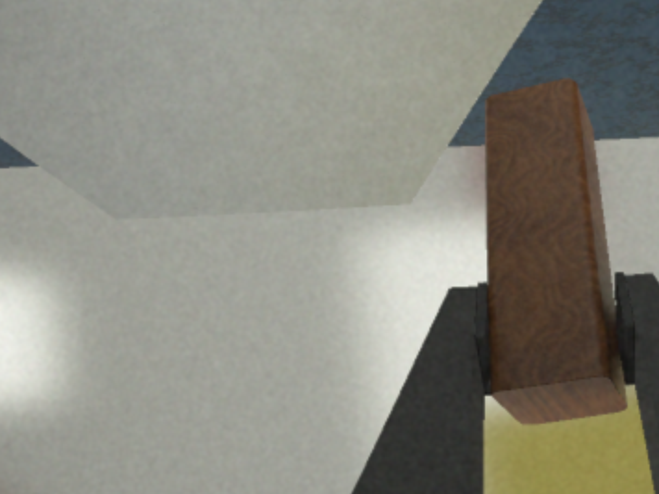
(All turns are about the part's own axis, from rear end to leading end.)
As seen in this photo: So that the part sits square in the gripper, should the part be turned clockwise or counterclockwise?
clockwise
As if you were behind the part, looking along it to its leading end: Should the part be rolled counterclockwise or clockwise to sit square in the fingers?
clockwise
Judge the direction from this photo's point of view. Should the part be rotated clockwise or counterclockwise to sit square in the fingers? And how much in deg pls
13 deg clockwise
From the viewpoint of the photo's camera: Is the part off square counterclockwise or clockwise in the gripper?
counterclockwise
